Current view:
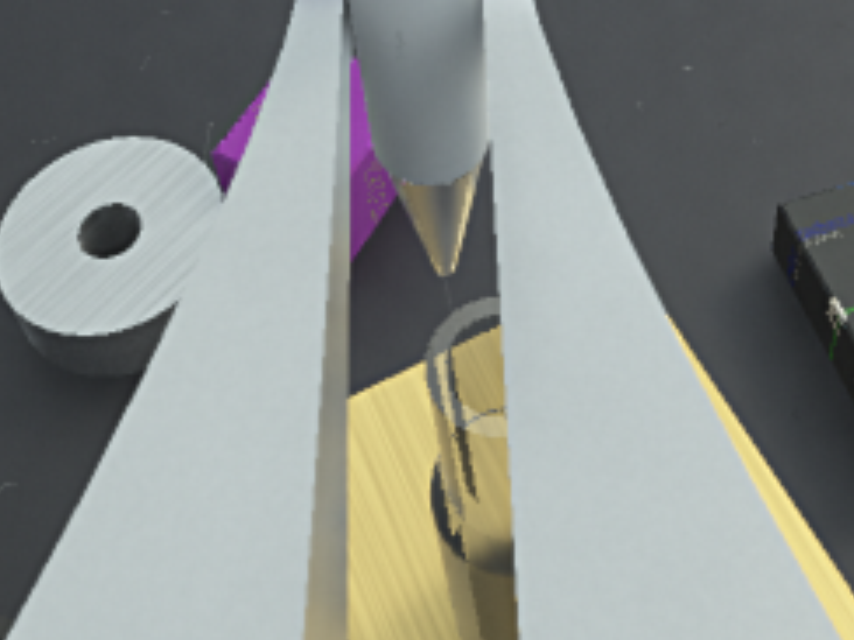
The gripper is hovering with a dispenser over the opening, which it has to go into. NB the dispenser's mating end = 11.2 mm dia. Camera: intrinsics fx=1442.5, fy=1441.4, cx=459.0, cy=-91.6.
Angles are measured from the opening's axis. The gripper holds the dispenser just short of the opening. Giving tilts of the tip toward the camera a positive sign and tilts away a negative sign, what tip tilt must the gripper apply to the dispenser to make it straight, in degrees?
+2°
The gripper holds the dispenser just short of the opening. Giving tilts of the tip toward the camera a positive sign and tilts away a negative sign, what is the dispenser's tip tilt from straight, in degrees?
-2°
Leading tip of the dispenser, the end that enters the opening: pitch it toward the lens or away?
Toward the lens
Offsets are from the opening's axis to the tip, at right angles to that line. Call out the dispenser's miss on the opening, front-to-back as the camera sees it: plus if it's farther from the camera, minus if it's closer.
+12 mm
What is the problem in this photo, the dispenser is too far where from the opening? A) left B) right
A
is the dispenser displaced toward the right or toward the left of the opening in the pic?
toward the left
